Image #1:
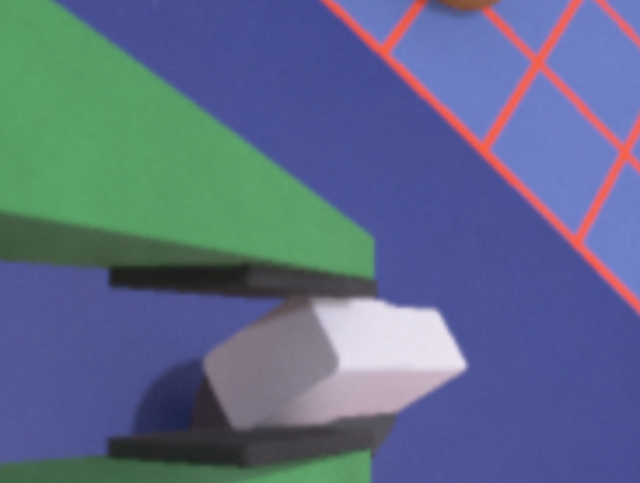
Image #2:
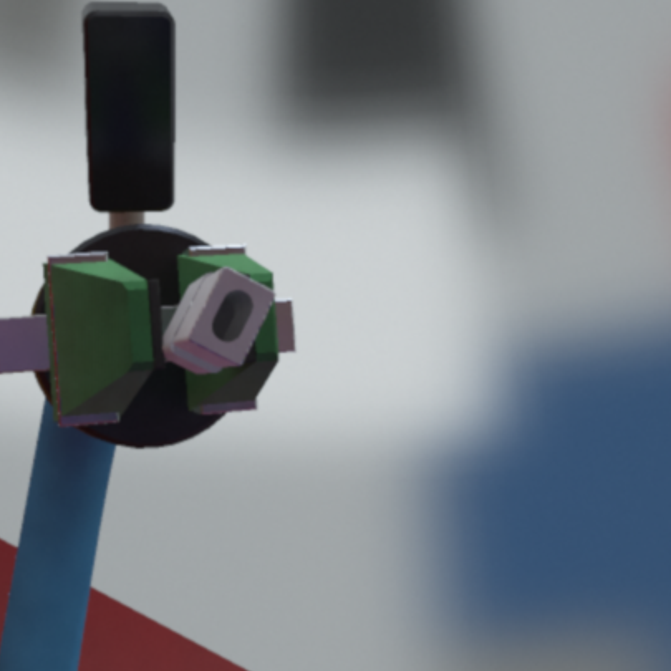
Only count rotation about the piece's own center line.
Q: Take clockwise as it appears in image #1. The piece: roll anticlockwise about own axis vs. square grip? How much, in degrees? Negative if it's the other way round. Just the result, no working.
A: 31
